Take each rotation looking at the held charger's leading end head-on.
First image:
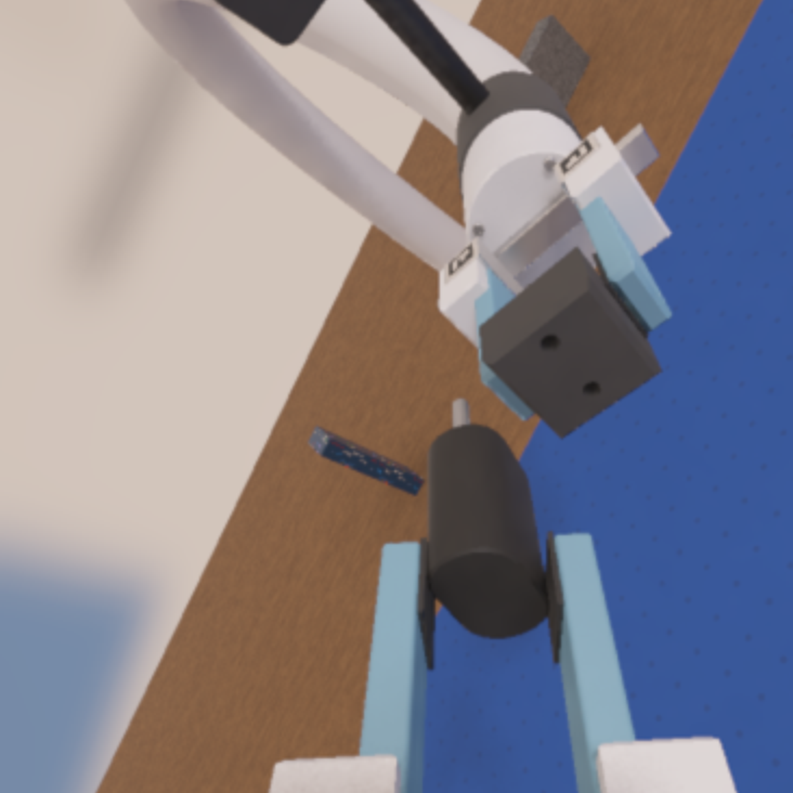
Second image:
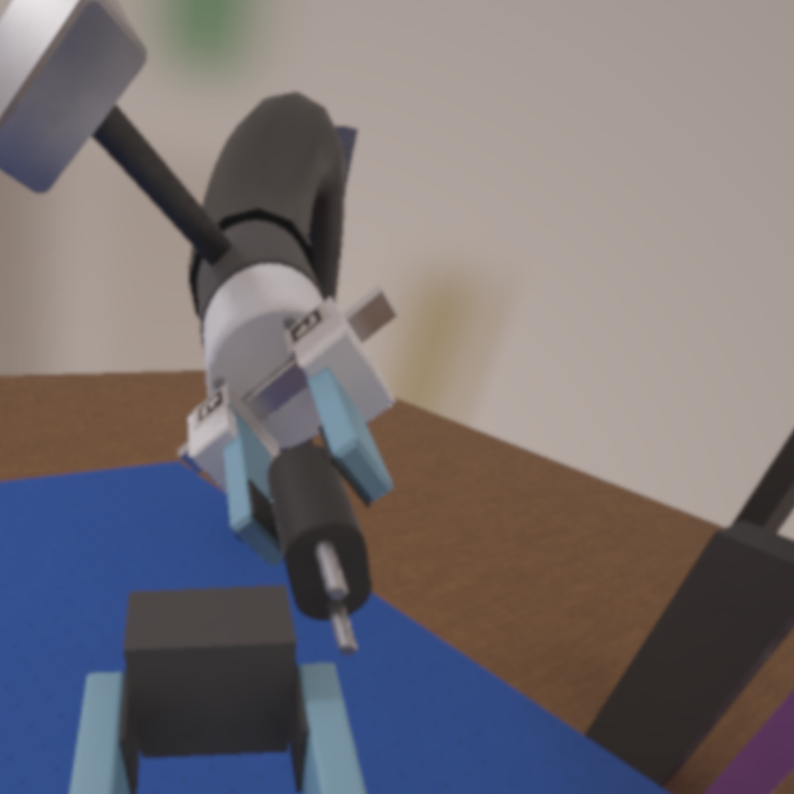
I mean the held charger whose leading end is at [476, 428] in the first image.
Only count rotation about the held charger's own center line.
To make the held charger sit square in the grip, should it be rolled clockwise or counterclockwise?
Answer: Counterclockwise
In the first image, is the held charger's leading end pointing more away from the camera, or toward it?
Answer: Away
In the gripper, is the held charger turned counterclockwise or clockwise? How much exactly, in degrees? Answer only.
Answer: Clockwise, 25°
